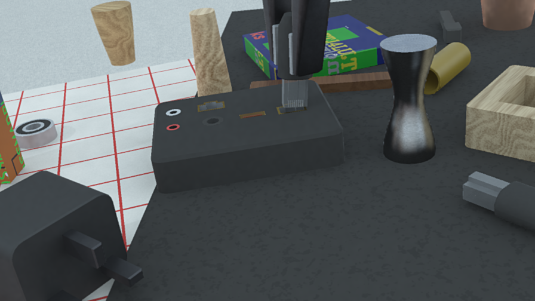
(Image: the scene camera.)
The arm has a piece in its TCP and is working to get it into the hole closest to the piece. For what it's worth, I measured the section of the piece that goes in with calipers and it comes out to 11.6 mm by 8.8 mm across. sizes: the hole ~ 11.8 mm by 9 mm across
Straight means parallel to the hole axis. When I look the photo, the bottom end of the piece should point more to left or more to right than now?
right
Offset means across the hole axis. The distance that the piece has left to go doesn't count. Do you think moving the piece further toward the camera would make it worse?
No
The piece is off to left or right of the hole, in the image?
Right
